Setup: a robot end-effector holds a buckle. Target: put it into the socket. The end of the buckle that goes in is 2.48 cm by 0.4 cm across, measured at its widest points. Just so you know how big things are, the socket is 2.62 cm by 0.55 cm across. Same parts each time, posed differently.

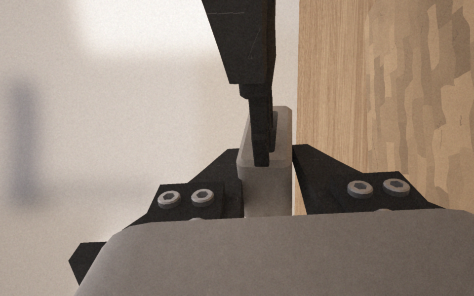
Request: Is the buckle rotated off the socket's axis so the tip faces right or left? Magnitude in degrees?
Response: 0.0°
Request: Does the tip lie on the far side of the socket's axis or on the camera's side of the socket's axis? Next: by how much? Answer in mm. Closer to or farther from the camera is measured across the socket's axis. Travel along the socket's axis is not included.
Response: 9.6 mm to the camera's side
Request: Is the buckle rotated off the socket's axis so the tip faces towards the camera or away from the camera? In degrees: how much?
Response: 1.0° away
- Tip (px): [264, 143]
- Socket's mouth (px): [268, 129]

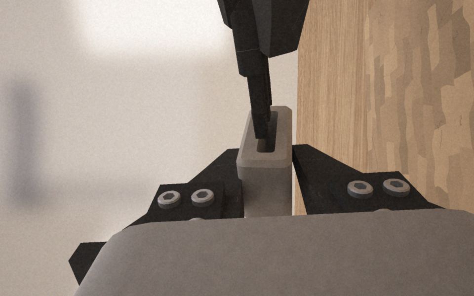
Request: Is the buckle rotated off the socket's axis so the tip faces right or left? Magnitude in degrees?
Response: 2.6° right
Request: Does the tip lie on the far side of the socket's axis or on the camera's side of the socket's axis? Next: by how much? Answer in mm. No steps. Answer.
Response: 2.7 mm to the far side
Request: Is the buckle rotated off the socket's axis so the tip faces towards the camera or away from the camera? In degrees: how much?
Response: 3.1° away
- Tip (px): [264, 119]
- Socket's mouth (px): [268, 129]

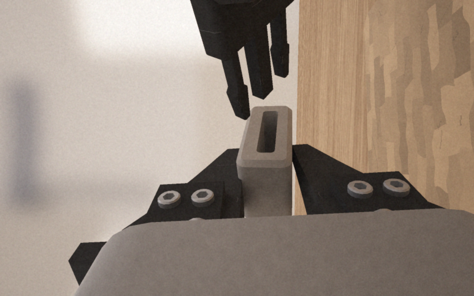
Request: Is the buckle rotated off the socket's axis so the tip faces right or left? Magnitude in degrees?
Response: 3.2° right
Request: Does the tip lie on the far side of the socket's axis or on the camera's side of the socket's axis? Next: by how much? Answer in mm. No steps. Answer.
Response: 3.2 mm to the camera's side
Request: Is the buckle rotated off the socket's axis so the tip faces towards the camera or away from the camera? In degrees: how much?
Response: 18.2° away
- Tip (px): [263, 93]
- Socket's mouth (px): [268, 129]

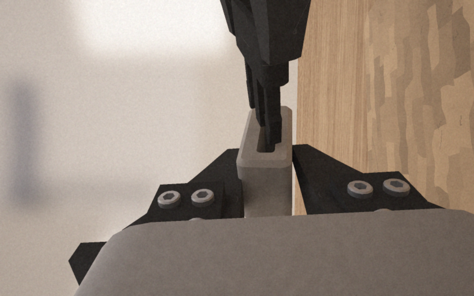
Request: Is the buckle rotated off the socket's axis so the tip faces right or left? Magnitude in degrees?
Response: 0.4° right
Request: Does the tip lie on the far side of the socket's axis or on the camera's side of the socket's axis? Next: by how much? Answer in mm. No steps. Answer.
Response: 1.4 mm to the far side
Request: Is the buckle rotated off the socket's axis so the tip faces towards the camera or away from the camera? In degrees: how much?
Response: 9.8° away
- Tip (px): [264, 122]
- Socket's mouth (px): [268, 129]

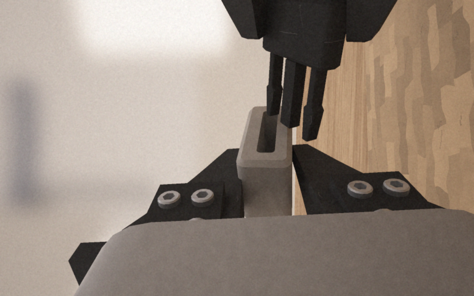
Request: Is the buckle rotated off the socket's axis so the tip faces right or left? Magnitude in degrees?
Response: 5.8° left
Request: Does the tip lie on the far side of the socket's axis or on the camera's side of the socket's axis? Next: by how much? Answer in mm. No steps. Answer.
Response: 0.3 mm to the camera's side
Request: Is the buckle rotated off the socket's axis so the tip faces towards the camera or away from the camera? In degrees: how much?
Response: 4.0° towards
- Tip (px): [289, 125]
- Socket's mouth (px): [268, 129]
